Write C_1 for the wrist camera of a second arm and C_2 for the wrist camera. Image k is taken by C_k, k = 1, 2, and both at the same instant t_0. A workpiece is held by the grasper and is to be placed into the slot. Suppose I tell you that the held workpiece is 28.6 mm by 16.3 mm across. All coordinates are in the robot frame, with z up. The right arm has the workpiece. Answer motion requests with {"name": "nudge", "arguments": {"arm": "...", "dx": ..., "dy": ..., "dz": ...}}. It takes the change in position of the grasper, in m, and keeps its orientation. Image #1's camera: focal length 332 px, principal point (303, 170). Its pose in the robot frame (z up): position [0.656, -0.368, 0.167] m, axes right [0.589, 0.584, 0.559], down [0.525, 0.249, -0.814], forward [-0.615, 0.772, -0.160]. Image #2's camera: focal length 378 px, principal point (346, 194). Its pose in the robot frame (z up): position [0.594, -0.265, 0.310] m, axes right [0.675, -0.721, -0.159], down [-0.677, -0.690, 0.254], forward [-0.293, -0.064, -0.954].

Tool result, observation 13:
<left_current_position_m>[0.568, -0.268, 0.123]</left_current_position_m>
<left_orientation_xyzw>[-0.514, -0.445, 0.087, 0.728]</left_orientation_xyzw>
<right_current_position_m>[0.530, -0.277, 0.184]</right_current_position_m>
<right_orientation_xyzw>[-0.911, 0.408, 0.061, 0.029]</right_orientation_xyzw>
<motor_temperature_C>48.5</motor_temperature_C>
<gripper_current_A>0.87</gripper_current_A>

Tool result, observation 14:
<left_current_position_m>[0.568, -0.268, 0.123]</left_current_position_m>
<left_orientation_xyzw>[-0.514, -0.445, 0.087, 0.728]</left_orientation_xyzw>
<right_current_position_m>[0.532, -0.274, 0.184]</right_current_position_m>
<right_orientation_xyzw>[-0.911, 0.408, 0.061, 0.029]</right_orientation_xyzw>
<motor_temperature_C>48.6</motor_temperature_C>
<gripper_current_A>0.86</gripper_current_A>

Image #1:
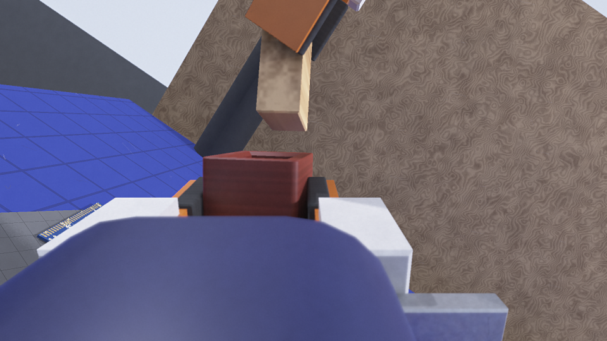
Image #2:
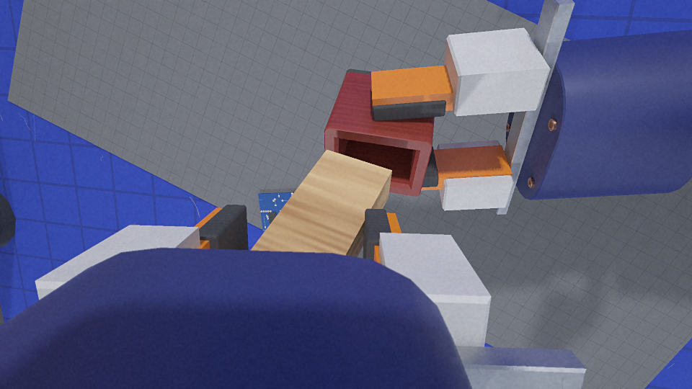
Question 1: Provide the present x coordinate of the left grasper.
0.568 m
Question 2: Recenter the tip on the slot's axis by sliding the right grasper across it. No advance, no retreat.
{"name": "nudge", "arguments": {"arm": "right", "dx": -0.001, "dy": -0.007, "dz": -0.003}}
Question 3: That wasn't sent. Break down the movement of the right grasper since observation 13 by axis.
[0.002, 0.003, 0.000]
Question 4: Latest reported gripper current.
0.86 A
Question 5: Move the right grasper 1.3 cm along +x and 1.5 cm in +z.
{"name": "nudge", "arguments": {"arm": "right", "dx": 0.013, "dy": 0.000, "dz": 0.015}}
